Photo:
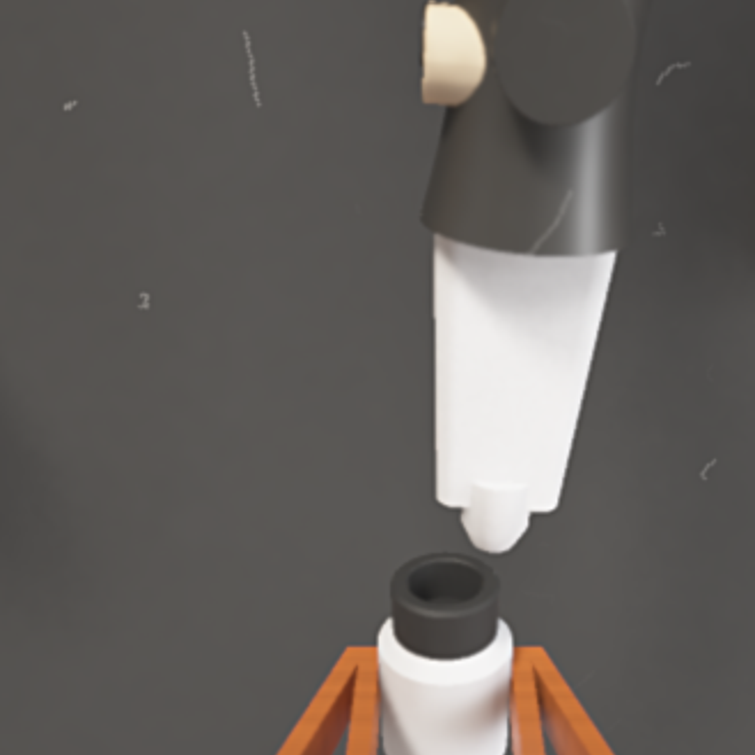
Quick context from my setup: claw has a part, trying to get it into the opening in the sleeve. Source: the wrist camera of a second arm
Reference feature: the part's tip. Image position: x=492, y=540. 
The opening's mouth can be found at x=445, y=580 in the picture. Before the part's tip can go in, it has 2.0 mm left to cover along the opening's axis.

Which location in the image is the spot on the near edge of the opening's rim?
x=444, y=603
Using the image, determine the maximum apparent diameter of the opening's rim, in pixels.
76 px
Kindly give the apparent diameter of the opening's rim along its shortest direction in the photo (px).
44 px
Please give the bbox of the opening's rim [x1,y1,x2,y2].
[407, 559, 483, 603]
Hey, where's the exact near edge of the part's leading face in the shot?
x=492, y=551
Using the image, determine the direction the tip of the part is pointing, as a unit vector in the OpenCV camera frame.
[-0.07, 0.82, 0.57]
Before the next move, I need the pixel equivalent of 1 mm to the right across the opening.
9.7
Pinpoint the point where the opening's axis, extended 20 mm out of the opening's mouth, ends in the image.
x=446, y=400
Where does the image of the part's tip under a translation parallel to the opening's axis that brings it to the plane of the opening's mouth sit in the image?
x=491, y=555
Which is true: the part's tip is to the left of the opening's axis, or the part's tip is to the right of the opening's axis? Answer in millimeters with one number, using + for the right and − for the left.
4.8
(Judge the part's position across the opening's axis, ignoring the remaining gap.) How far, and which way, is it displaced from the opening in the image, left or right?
4.8 mm right
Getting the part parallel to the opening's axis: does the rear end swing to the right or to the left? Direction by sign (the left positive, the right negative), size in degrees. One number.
3
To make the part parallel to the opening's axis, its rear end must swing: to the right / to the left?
Left
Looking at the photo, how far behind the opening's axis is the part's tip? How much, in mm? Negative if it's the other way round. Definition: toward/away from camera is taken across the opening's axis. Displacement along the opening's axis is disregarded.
4.9
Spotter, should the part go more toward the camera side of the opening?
Yes
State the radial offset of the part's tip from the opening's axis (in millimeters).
6.8 mm
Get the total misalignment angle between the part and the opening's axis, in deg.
3°
